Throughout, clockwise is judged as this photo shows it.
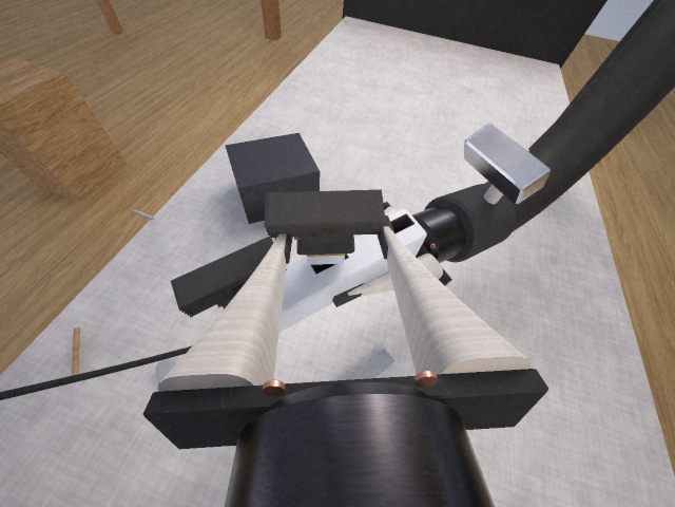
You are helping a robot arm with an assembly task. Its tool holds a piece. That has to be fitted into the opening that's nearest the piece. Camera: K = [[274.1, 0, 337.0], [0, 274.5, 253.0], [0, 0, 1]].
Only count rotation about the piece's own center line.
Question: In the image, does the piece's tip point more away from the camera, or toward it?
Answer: Away
